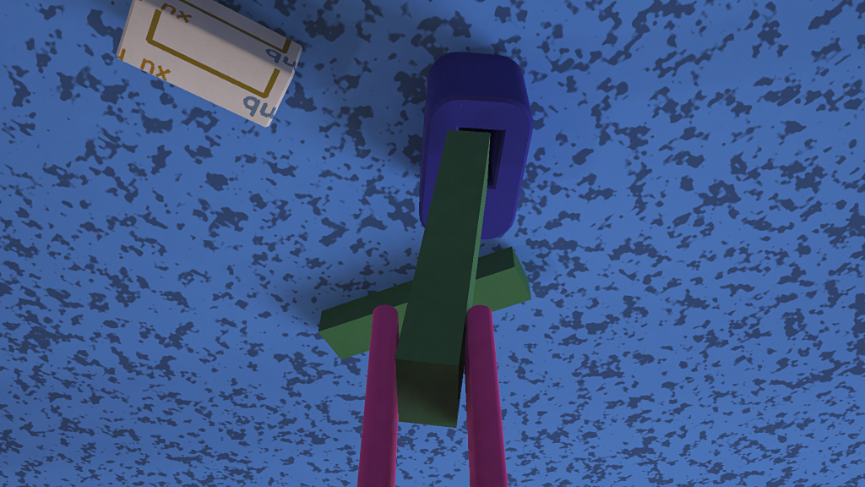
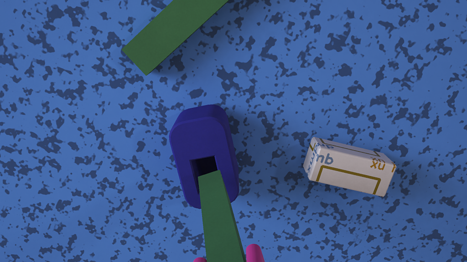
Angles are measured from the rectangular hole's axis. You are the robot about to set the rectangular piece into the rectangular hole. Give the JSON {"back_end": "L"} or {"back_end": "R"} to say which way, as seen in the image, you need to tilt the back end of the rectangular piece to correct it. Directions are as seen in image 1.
{"back_end": "R"}

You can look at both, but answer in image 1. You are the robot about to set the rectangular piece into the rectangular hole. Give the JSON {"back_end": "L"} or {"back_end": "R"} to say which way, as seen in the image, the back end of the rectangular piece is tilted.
{"back_end": "L"}

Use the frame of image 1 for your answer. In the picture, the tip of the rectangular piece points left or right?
right

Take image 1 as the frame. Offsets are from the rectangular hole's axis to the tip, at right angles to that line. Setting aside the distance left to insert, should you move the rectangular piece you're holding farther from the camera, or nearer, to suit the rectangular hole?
Farther

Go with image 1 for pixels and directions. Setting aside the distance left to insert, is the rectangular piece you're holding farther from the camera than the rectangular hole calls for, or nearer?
Nearer

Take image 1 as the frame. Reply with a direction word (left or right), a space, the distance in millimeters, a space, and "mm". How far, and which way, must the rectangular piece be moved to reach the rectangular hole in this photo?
right 2.4 mm

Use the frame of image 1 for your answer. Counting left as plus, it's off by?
2.4 mm

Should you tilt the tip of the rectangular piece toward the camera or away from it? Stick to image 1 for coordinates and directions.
toward

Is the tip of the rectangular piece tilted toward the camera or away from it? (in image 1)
away

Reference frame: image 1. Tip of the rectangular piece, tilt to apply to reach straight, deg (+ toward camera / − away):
2°

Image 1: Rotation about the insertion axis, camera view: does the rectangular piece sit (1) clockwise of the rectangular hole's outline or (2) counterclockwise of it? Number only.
2

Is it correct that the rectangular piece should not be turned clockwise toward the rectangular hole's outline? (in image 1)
No
